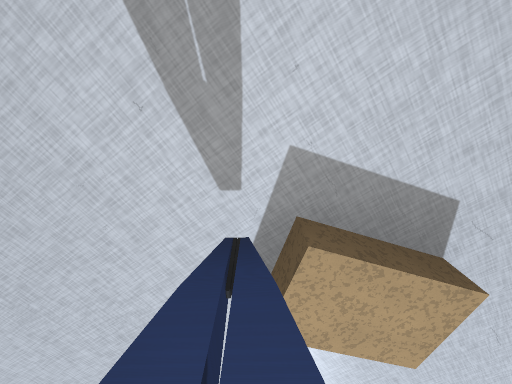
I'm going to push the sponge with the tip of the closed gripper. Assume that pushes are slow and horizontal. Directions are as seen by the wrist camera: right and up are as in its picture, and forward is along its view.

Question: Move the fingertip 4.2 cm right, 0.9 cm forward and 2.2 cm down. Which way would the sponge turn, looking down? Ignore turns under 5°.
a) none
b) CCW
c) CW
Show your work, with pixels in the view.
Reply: The push goes from (237, 240) to (316, 277).
In the view, it goes mostly right.
The center of mass is at (358, 295).
The push's line passes through the center of mass.
Pushing right, through the center of mass, slides it with almost no turn.
Answer: a

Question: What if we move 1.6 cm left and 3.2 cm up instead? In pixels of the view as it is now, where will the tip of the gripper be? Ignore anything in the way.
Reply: (204, 177)

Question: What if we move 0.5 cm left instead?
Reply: (227, 240)
